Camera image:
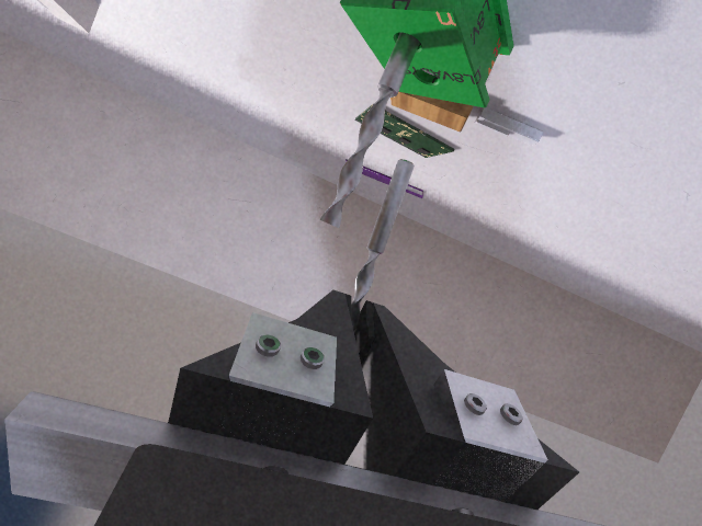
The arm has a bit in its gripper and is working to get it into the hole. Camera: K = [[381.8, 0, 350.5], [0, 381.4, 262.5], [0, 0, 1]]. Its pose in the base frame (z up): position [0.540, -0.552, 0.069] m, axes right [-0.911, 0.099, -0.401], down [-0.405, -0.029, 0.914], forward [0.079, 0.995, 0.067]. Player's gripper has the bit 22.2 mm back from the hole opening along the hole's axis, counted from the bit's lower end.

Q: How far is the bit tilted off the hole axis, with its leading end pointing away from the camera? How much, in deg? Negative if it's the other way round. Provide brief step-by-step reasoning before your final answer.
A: If it were straight, the bit would be seen about 77° from end-on
It's seen about 78° from end-on
Its back end leans 78 - 77 = 1° away from the camera, so its leading end points toward the camera
Answer: -1
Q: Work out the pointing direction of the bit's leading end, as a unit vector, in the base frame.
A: [0.07, -0.02, -1.00]
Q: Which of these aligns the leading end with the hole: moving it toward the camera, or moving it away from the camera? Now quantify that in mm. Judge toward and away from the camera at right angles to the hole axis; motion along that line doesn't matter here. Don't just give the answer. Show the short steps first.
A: Leading end at [406, 161], hole at [426, 77]
Gap along the axis ≈ 22.2 mm
Pushed straight in, it lands at [436, 94]
Its miss has a component of 11.5 px away from the camera
Scale that way ≈ 1.49 px/mm
Offset = 11.5 / 1.49 = 7.7 mm
Answer: toward, 7.7 mm
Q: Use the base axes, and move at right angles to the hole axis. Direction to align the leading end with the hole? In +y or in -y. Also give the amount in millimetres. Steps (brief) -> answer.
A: Move right ≈ -4.7 mm, along [-1.00, 0.07, 0.00]
Move away from the camera ≈ -7.7 mm, along [0.07, 1.00, 0.00]
y: -4.7 × 0.07 + -7.7 × 1.0 = -8.0 mm
Answer: -y, 8.0 mm
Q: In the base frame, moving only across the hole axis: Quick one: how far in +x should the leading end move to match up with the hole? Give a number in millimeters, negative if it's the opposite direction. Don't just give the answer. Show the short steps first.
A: Move right ≈ -4.7 mm, along [-1.00, 0.07, 0.00]
Move away from the camera ≈ -7.7 mm, along [0.07, 1.00, 0.00]
x: -4.7 × -1.0 + -7.7 × 0.07 = 4.2 mm
Answer: 4.2
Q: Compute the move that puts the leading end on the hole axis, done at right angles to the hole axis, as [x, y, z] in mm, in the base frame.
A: [4.2, -8.0, 0.0]
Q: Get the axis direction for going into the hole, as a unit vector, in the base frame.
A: [0.00, 0.00, -1.00]
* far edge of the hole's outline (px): [424, 82]
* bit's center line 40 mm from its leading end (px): [363, 282]
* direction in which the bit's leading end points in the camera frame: [0.33, -0.94, -0.08]
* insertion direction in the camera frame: [0.40, -0.91, -0.07]
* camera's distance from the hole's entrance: 12.3 cm
